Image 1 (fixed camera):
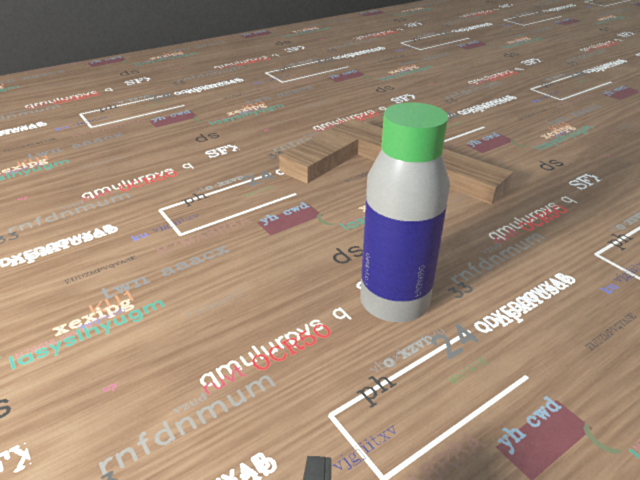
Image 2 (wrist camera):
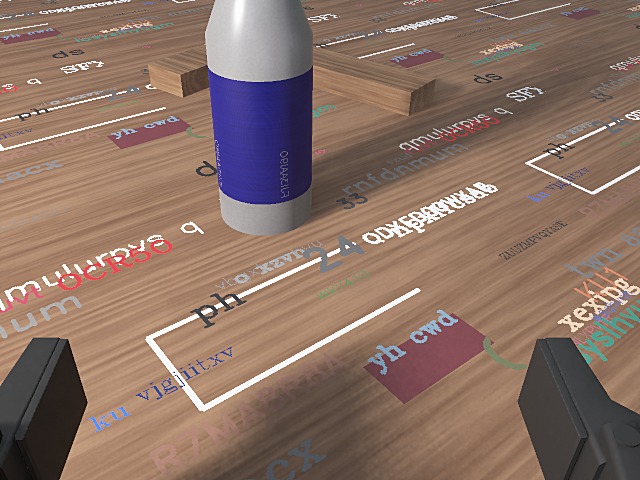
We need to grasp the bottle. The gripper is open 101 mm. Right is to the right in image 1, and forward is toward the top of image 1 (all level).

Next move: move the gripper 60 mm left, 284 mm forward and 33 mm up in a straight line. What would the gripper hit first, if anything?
The bottle
